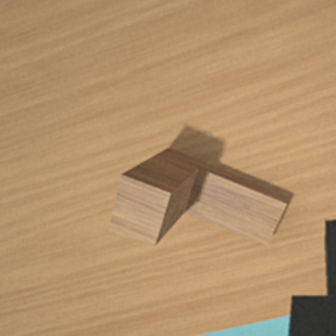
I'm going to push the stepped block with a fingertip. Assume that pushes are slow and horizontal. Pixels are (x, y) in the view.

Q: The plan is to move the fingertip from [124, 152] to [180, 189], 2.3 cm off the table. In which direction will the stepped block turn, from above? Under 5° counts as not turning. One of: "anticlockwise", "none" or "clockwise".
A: none
